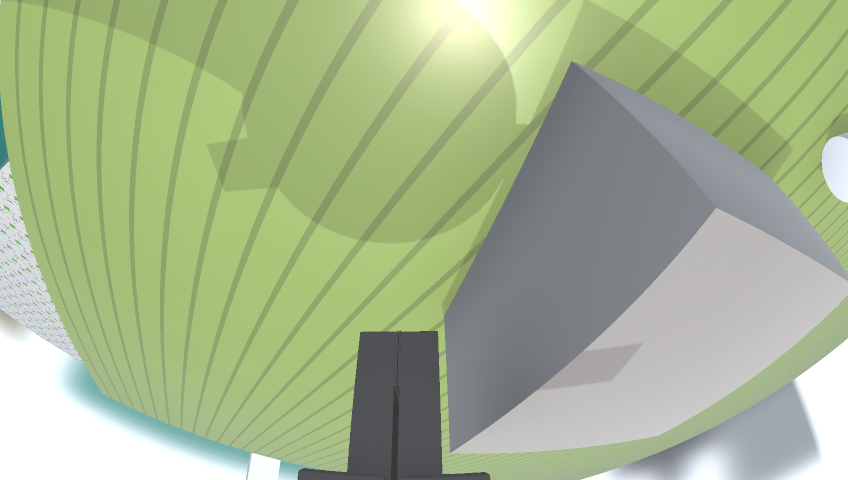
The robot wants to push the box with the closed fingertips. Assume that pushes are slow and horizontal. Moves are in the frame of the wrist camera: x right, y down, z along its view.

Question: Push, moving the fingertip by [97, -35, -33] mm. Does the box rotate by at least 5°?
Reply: Yes.

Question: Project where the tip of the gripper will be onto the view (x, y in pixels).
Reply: [720, 242]

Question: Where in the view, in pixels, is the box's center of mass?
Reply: [645, 310]

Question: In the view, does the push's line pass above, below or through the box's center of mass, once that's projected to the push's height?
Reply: Above it
